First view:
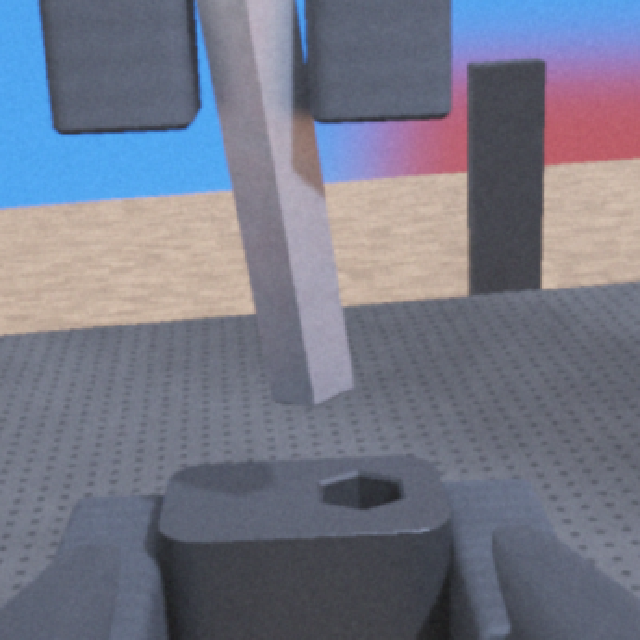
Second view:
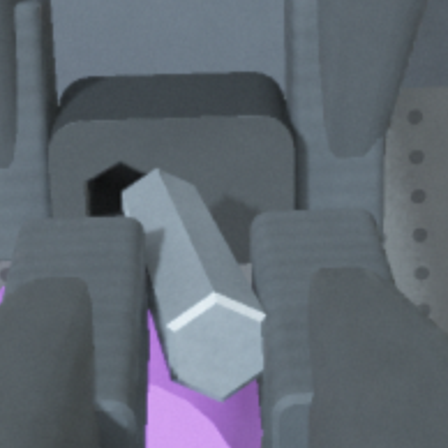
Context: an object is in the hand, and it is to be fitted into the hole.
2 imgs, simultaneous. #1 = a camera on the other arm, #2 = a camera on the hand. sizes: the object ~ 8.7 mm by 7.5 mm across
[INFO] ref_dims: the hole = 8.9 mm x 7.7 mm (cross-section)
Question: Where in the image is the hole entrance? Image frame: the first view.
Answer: (361, 489)
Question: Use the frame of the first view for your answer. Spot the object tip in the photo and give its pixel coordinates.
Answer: (312, 387)
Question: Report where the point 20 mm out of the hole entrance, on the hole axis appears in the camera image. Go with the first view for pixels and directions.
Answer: (356, 295)
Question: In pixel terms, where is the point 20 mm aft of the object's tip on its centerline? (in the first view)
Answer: (277, 182)
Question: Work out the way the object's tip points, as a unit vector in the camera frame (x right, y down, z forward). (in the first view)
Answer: [0.15, 0.85, 0.50]
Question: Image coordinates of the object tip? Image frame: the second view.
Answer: (159, 207)
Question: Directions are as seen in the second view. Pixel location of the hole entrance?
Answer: (122, 200)
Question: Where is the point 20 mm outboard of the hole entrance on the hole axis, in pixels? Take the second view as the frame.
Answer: (115, 278)
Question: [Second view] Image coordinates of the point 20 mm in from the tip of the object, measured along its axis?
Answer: (180, 257)
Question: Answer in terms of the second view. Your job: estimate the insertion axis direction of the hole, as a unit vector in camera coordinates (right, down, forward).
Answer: [-0.04, -0.35, 0.94]
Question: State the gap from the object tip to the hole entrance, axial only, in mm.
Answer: 13
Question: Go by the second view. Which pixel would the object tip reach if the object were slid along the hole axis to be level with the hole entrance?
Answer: (160, 163)
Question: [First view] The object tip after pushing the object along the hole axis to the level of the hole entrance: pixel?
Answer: (317, 510)
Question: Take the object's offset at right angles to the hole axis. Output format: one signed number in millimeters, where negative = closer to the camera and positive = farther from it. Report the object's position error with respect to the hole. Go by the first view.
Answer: -5
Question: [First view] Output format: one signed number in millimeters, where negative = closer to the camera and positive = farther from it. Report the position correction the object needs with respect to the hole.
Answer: 5
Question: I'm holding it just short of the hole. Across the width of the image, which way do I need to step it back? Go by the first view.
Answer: To the right.
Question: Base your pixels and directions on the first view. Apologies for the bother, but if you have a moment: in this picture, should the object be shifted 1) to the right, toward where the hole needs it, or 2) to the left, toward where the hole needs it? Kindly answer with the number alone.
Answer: 1
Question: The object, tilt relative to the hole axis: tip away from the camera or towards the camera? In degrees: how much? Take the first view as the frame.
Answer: 10.0° away
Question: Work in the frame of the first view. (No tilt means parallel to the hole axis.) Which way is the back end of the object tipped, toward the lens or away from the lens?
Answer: Toward the lens
